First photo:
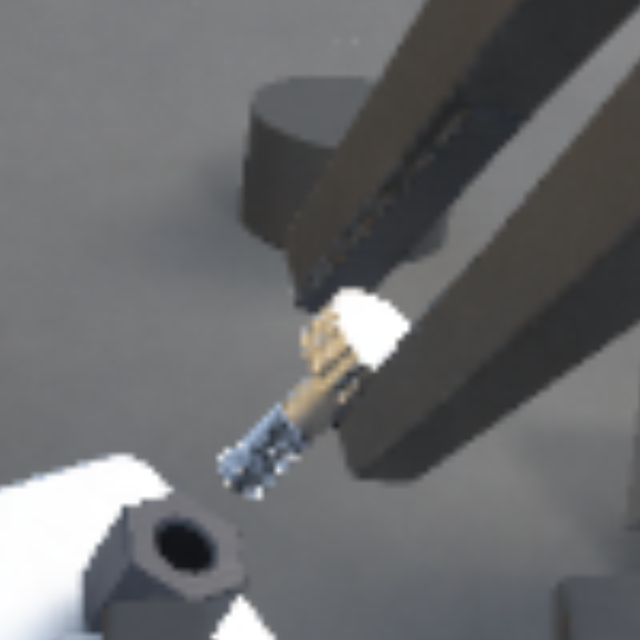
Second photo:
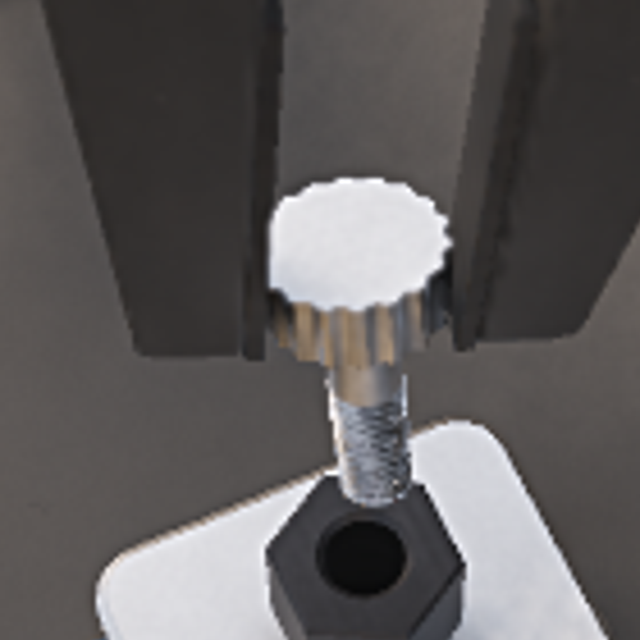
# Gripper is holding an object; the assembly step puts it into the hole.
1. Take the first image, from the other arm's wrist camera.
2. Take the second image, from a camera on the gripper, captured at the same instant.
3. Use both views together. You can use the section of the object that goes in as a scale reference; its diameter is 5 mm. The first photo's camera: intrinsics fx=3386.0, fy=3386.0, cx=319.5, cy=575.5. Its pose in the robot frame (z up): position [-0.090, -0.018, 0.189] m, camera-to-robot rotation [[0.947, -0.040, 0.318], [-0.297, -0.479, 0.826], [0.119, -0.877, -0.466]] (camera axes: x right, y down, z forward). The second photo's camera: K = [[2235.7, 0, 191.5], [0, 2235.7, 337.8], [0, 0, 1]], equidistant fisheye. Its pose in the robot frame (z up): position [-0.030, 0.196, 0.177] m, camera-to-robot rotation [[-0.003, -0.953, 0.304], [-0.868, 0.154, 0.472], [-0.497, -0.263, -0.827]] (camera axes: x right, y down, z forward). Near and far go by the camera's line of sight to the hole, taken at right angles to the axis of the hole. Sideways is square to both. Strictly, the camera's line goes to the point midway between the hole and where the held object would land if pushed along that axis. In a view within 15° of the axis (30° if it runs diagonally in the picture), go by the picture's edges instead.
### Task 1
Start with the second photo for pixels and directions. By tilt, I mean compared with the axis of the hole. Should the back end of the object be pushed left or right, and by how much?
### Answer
Right, 3.3°

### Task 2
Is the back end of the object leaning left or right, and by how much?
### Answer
Left, 3.3°

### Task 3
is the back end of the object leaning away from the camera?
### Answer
yes
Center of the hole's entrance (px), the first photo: (185, 545)
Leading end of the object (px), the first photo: (238, 478)
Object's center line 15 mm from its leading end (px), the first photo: (337, 382)
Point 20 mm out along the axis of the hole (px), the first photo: (269, 420)
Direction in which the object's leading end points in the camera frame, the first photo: [-0.64, 0.59, 0.50]
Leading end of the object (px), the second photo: (376, 480)
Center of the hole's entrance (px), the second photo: (364, 554)
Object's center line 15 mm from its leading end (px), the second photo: (359, 320)
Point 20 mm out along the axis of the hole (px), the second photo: (361, 428)
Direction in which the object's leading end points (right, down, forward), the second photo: [0.13, 0.71, 0.69]
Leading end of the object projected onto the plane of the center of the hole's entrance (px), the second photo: (377, 552)
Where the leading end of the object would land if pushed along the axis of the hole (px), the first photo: (188, 552)

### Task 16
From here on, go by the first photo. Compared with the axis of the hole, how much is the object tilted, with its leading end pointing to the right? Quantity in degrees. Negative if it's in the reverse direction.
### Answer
-10.6
